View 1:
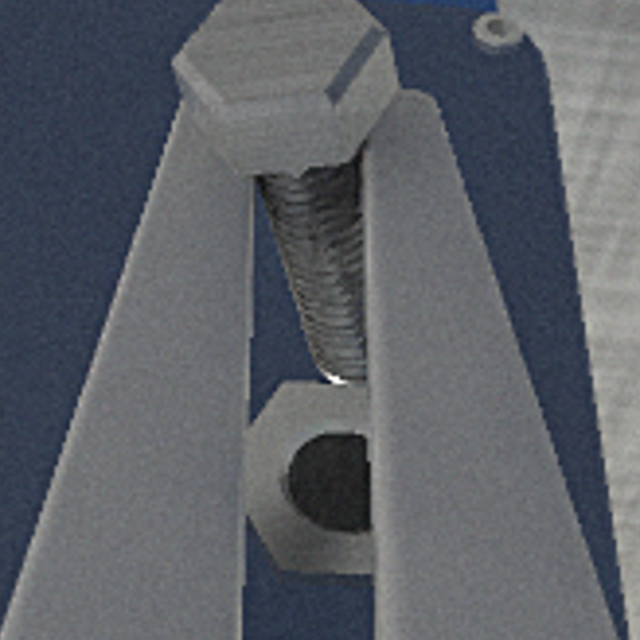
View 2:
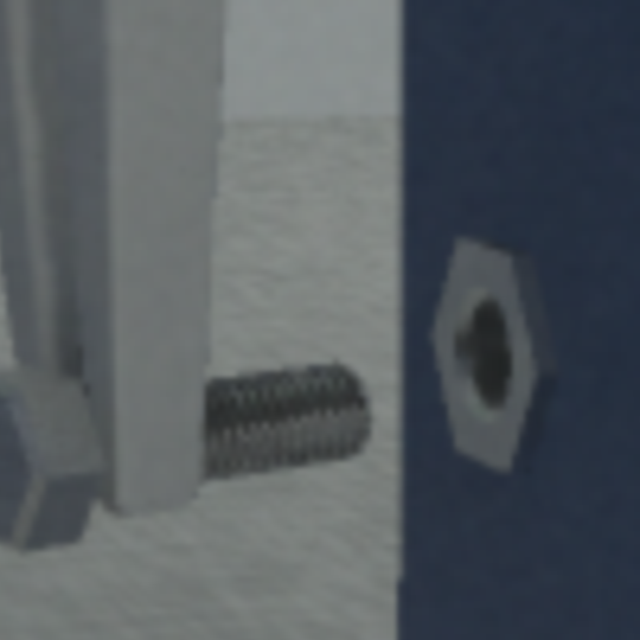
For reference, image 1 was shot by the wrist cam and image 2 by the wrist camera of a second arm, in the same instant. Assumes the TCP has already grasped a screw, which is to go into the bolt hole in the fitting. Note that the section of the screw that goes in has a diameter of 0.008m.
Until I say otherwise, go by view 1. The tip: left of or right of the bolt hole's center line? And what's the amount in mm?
0.7 mm left

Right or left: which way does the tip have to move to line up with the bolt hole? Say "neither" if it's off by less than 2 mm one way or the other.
neither

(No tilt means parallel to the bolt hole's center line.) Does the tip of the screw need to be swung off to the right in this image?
No.

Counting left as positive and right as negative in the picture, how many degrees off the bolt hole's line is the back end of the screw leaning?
16°

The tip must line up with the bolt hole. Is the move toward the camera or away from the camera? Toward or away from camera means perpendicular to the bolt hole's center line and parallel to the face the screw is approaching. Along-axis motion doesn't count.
toward

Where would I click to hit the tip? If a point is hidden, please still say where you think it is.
(362, 348)

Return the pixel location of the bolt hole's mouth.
(345, 474)

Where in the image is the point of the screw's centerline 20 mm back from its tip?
(315, 179)

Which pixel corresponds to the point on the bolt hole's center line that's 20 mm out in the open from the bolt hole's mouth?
(375, 325)

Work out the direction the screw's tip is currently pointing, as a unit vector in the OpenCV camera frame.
[0.19, 0.71, 0.68]

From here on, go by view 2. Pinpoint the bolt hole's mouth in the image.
(482, 354)

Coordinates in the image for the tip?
(344, 410)

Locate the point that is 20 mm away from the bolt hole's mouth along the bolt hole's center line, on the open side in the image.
(252, 370)

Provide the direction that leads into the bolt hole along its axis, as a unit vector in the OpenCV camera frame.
[0.92, -0.04, 0.39]

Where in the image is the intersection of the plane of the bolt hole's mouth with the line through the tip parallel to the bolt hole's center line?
(482, 400)

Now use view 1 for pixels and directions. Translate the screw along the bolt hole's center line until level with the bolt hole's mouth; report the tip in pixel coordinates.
(345, 435)
